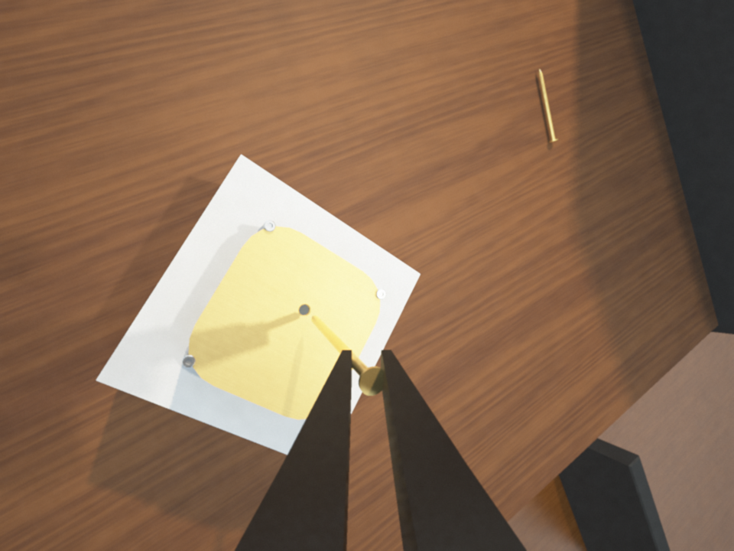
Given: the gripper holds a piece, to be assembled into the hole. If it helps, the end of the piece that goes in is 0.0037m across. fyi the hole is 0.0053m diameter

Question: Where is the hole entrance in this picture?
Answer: (304, 310)
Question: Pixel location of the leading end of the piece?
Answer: (312, 316)
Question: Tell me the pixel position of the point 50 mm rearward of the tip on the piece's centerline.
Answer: (348, 354)
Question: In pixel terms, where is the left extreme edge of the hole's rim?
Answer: (299, 310)
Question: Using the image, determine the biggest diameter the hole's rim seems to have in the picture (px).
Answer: 11 px
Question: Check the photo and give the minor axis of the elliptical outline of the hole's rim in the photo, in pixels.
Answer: 11 px
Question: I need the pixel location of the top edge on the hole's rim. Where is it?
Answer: (304, 304)
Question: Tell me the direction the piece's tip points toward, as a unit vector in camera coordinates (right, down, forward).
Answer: [-0.35, -0.16, 0.92]
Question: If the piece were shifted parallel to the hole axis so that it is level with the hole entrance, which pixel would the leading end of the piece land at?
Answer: (307, 314)
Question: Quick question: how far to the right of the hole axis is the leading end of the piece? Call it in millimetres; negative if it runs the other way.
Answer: 1
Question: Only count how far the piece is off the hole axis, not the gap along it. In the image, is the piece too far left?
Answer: No
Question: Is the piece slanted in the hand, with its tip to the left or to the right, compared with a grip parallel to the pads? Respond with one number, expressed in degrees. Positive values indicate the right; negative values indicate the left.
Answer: -21
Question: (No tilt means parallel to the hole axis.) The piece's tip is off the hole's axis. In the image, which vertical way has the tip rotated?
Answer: Up
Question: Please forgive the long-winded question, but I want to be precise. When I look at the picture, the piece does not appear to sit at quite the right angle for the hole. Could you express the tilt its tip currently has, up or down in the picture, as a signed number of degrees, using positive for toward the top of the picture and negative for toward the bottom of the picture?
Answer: +9°
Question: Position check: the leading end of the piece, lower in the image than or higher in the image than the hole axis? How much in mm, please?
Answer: Lower, 2 mm
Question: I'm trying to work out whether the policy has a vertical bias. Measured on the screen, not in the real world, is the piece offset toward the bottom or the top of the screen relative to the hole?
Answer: Bottom
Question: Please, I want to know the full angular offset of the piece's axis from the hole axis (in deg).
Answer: 9 deg
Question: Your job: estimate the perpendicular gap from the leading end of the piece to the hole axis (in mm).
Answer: 2 mm
